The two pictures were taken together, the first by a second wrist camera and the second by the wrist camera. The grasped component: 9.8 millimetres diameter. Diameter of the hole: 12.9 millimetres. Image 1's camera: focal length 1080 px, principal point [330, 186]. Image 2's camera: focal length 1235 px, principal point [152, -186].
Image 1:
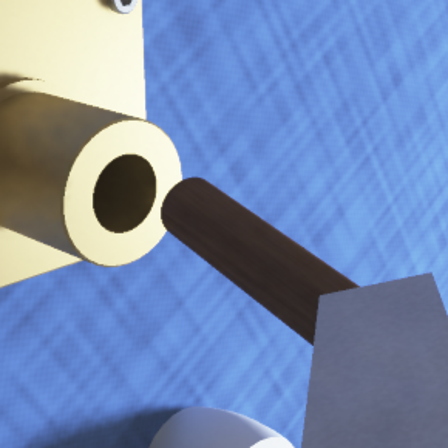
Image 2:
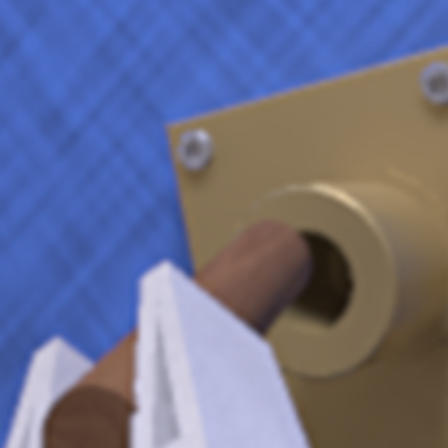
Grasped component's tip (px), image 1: [188, 206]
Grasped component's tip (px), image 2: [272, 260]

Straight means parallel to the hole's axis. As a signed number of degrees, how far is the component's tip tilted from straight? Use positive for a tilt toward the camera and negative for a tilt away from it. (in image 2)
-7.6°
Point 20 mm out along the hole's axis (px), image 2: [245, 293]
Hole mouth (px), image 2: [308, 280]
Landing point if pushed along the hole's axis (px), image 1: [141, 191]
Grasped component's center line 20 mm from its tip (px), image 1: [262, 261]
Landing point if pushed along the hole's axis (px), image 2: [304, 254]

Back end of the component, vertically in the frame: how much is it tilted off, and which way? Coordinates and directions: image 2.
11.2°, down

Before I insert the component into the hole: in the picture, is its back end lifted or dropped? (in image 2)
Dropped
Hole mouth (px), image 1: [125, 193]
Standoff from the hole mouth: 11.0 mm
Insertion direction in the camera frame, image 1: [-0.76, -0.21, 0.62]

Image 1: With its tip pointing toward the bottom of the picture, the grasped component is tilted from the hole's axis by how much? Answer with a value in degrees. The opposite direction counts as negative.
-11.7

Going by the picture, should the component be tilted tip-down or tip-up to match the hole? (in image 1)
tip-down
